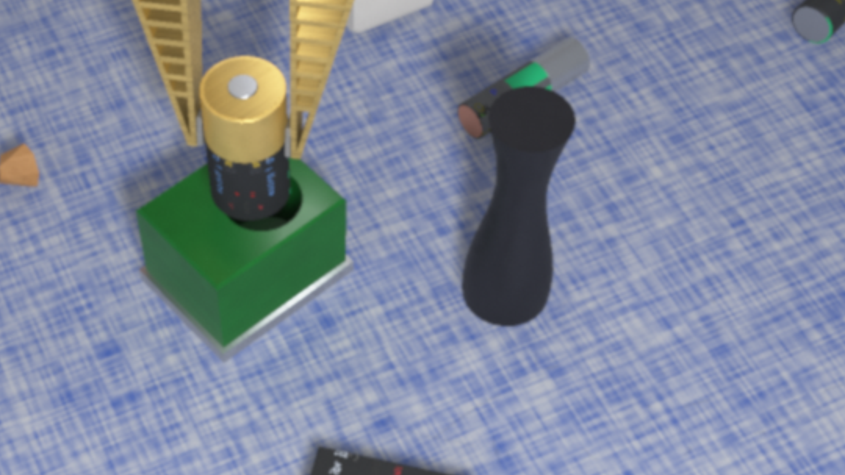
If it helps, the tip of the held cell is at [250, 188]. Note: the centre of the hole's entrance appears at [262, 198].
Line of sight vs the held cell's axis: 39 degrees
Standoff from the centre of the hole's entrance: 2 mm
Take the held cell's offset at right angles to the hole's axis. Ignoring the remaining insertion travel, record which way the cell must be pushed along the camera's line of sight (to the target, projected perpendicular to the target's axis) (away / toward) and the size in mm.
Toward, 4 mm
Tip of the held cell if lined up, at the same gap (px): [262, 195]
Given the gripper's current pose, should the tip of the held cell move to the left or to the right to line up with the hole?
Right
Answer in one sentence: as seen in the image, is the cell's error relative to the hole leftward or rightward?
Its error is leftward.
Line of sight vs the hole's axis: 38 degrees
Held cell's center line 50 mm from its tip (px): [244, 107]
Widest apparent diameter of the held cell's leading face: 80 px
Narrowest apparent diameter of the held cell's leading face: 63 px
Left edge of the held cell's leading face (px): [210, 191]
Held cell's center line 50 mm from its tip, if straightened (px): [244, 107]
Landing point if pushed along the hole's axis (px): [250, 192]
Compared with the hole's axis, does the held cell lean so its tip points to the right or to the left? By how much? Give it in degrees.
0 degrees
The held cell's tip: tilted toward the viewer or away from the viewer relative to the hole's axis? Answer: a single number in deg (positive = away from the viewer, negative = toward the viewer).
0
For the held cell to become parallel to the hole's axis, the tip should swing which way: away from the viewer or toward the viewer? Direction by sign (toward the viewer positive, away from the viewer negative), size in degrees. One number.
0
